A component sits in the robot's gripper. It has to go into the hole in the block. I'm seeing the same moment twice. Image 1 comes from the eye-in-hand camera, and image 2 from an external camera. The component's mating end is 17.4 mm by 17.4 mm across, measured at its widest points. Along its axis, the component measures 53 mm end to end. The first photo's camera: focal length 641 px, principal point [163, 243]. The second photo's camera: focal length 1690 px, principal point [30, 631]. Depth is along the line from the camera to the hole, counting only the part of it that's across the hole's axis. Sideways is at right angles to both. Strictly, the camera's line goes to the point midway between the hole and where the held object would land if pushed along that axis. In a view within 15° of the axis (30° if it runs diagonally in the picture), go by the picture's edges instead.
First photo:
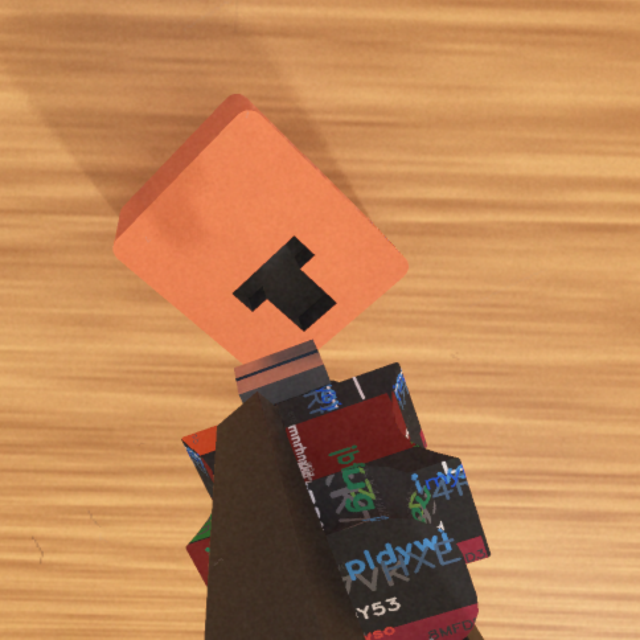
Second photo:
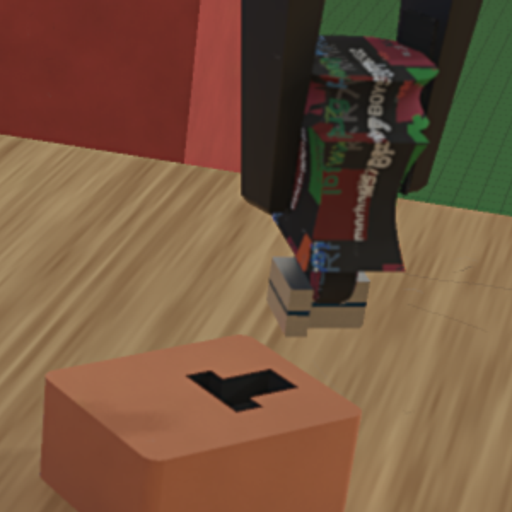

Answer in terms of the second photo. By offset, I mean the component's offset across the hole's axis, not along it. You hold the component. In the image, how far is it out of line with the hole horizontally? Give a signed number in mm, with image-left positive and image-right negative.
-12.2 mm

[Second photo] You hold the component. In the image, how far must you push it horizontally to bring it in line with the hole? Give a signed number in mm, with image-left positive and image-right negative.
+12.2 mm

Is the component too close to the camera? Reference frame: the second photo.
Yes.

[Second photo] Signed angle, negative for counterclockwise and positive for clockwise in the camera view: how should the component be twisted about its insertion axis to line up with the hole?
-24°
